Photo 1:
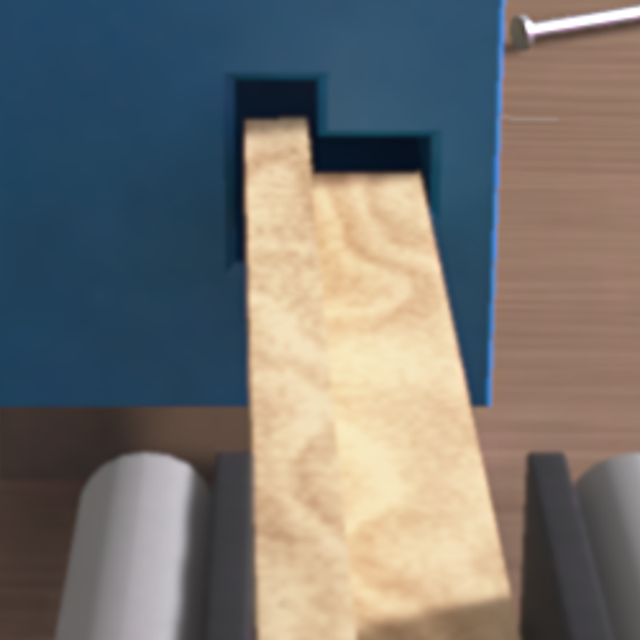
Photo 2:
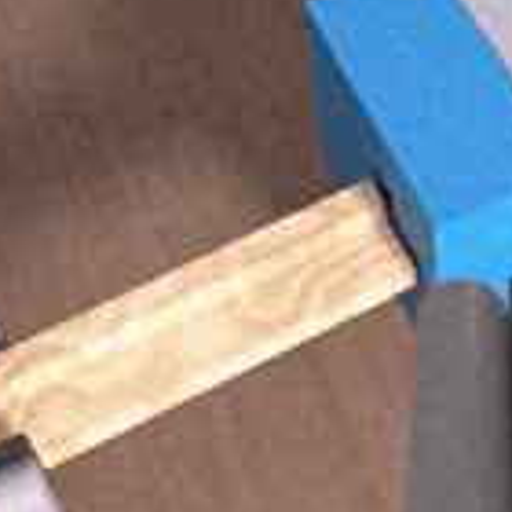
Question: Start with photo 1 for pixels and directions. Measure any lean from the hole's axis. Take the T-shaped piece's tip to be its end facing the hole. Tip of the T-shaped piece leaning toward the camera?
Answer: Yes
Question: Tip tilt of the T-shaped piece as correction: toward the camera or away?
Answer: As correction, the tip should be tilted 2° away from the camera.
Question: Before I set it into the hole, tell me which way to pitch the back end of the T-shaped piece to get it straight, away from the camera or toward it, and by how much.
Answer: Toward the camera by 2°
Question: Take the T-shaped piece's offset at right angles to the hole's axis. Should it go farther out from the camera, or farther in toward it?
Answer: Farther in toward the camera, 2.0 mm.
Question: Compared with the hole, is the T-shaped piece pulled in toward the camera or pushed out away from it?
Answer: Pushed out
